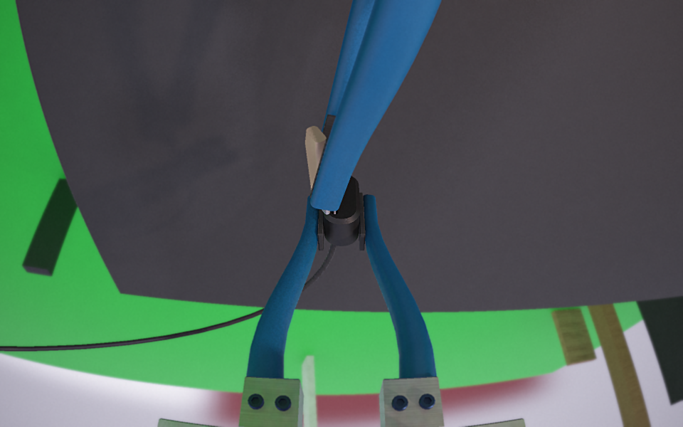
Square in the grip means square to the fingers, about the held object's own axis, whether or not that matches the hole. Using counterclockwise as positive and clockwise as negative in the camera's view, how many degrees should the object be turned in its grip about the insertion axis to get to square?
-31°
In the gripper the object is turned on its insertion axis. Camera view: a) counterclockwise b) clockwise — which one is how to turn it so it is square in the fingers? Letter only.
b
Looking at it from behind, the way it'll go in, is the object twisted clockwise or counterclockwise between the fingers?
counterclockwise
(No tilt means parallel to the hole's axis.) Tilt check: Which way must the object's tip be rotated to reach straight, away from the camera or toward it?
The tip must be rotated 5° toward the camera.
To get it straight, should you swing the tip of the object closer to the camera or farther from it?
closer
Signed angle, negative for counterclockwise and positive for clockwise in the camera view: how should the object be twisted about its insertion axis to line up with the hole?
31°
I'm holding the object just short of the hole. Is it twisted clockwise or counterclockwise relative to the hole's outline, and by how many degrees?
Counterclockwise, 31 degrees.
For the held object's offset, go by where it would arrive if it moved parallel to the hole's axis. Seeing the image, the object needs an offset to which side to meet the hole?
The right
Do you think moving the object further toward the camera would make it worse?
Yes
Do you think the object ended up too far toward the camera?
Yes
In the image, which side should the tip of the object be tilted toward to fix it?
Left
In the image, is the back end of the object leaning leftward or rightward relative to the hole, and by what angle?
Leftward, 2°
